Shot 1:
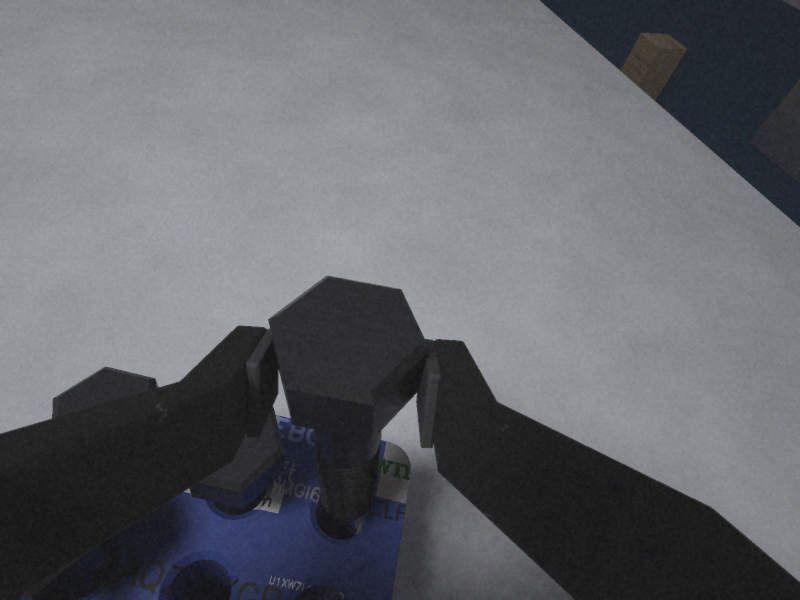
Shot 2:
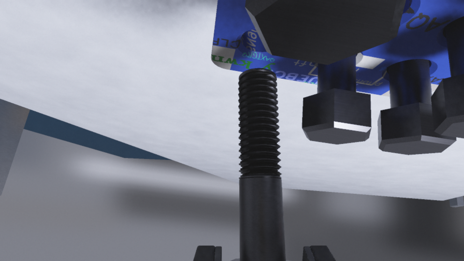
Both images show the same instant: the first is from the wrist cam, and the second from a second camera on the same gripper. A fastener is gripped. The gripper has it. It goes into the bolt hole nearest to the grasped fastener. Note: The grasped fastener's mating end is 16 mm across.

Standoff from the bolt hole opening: 15.3 mm
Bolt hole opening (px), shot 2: (260, 44)
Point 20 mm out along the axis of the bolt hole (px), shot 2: (256, 87)
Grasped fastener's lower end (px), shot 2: (257, 76)
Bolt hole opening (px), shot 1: (342, 509)
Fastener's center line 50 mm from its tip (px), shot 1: (348, 420)
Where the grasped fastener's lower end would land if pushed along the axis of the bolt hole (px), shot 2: (260, 44)
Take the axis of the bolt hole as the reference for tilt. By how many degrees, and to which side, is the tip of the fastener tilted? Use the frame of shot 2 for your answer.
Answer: 6° to the left
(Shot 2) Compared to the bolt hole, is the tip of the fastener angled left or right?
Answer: Left.
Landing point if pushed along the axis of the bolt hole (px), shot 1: (342, 511)
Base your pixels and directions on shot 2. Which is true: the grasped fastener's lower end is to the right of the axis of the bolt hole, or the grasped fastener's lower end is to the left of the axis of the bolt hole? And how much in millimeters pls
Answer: 0.0 mm
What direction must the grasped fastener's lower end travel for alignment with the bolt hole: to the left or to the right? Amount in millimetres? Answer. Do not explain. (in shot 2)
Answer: 0.0 mm
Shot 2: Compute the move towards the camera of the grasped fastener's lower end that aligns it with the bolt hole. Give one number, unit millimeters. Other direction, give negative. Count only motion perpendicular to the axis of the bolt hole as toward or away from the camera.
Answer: -0.5
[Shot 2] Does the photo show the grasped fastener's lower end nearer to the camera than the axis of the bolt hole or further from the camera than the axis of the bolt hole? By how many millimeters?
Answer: Nearer, 0.5 mm
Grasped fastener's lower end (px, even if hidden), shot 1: (348, 495)
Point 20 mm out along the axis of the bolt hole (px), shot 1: (350, 488)
